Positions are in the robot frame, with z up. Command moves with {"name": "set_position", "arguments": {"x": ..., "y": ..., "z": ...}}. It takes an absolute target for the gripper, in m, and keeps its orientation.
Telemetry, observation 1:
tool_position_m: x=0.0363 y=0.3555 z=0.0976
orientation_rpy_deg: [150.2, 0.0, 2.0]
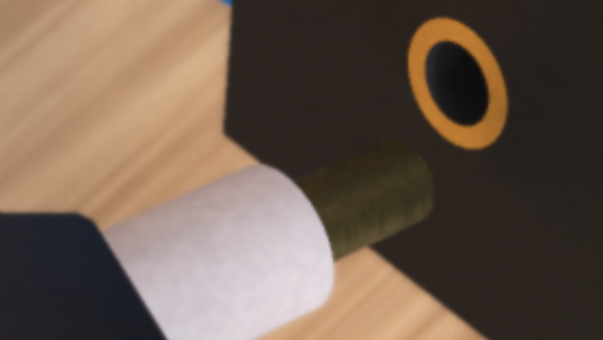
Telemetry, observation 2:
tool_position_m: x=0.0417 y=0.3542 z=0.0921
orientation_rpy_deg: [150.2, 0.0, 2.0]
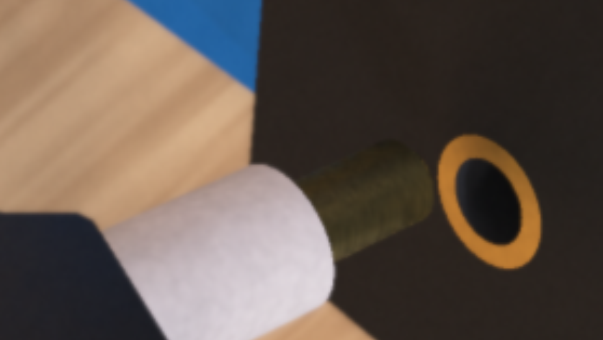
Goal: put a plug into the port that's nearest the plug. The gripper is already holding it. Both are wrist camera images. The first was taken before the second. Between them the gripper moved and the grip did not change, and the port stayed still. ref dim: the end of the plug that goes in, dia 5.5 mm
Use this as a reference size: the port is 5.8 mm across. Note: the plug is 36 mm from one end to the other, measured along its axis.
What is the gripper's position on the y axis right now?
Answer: 0.3542
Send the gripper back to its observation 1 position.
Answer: {"name": "set_position", "arguments": {"x": 0.0363, "y": 0.3555, "z": 0.0976}}
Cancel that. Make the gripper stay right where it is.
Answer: {"name": "set_position", "arguments": {"x": 0.0417, "y": 0.3542, "z": 0.0921}}
